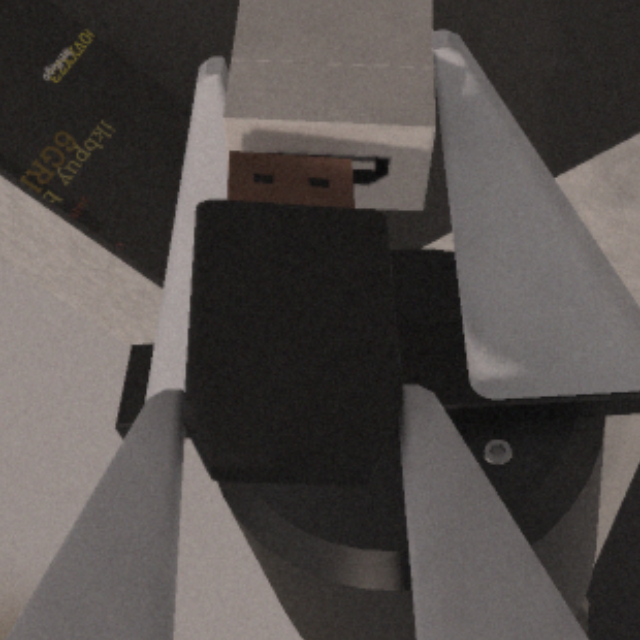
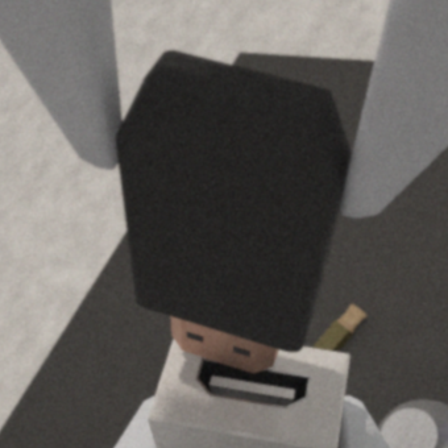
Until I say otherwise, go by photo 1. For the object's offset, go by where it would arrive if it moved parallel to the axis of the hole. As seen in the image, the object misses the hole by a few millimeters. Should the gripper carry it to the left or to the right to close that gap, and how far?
To the right, 4.6 mm

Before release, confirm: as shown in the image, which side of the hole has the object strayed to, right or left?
Left

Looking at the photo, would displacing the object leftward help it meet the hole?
No

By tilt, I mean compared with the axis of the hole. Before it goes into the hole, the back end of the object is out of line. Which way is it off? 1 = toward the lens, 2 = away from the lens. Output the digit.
1

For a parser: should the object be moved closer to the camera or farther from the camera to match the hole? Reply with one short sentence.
It should be moved farther from the camera.

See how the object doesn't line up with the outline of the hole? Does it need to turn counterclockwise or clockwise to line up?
counterclockwise

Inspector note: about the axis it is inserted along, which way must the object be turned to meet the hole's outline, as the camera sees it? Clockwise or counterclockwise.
counterclockwise

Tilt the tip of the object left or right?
Right

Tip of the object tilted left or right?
Left

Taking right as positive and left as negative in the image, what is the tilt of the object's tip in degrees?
-4°
